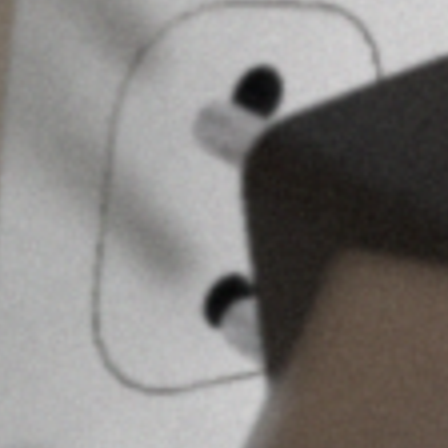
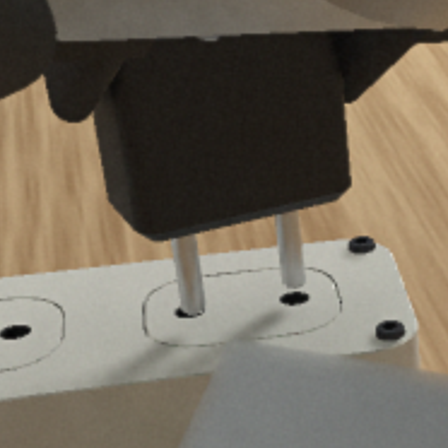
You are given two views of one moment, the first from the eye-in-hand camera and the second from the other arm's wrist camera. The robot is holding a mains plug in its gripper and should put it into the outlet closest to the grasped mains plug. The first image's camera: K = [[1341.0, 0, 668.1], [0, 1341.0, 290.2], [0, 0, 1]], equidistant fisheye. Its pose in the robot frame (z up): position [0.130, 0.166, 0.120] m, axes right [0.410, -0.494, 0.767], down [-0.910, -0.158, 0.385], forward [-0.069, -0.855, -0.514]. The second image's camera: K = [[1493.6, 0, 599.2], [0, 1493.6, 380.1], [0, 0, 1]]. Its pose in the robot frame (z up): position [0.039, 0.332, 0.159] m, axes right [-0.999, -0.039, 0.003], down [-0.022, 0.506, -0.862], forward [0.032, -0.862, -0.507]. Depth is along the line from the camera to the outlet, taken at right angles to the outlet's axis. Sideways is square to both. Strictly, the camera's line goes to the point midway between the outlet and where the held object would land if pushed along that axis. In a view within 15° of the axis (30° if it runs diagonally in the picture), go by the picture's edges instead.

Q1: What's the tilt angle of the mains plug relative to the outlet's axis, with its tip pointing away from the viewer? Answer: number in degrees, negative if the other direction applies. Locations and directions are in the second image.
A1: 0

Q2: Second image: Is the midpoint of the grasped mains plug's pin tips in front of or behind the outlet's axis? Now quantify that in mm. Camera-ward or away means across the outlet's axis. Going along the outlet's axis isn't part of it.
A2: 4.1 mm in front

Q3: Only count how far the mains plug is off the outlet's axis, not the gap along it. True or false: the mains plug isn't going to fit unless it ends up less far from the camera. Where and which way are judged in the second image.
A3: False

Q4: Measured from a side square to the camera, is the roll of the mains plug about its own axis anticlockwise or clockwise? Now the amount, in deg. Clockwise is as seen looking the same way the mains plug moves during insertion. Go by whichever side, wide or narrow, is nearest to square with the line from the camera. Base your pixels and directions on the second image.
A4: 18° anticlockwise

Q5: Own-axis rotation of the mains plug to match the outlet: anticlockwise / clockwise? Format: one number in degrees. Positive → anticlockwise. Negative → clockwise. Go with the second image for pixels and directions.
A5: -17

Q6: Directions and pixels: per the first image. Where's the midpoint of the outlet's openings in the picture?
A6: [241, 201]

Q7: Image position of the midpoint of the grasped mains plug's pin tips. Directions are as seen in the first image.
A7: [224, 226]

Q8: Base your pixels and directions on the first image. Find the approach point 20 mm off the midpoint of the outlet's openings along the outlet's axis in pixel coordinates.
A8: [387, 290]

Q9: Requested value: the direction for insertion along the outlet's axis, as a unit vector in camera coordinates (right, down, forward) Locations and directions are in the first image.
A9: [-0.77, -0.38, 0.51]

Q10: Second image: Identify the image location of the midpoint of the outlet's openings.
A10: [242, 304]

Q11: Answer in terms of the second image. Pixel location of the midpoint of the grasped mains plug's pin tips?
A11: [245, 296]

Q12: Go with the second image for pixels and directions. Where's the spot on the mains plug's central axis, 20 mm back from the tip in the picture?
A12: [231, 194]

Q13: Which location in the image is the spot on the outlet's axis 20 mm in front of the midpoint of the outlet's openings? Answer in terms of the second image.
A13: [229, 204]

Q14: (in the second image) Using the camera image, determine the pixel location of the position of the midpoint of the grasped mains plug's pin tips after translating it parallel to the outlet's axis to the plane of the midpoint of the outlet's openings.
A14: [247, 314]

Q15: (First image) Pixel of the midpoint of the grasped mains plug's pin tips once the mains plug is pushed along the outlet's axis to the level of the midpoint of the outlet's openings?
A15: [202, 211]
